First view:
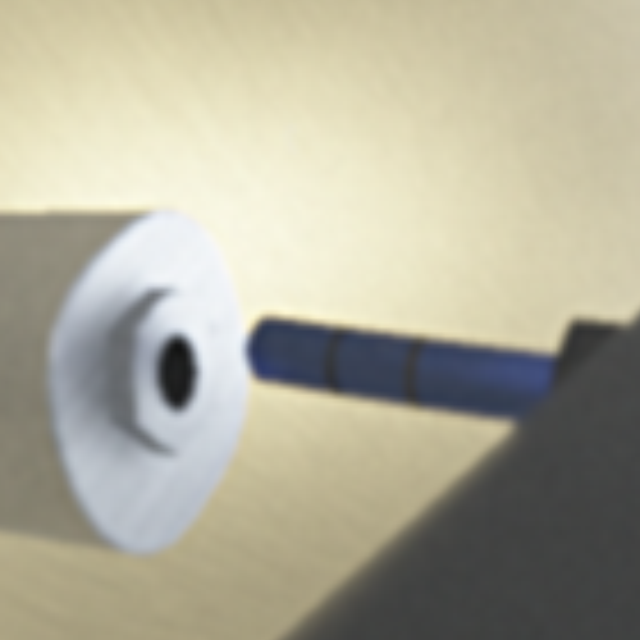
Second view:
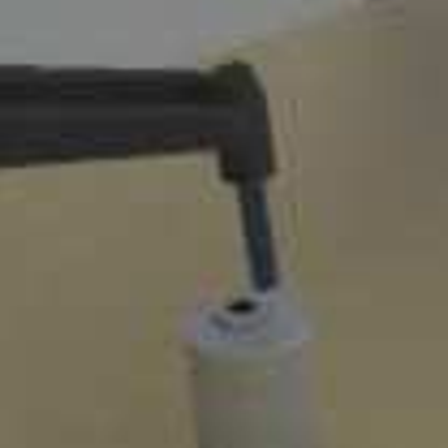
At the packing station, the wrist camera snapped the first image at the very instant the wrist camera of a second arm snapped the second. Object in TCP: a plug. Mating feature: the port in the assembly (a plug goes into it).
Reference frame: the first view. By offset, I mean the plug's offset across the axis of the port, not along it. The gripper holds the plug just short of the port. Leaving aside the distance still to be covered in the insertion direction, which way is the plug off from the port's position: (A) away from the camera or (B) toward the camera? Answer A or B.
A
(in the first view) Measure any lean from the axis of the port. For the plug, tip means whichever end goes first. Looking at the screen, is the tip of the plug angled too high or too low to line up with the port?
Too high
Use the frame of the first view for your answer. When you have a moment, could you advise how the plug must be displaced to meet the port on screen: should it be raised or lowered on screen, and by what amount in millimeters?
Lowered, 2.6 mm
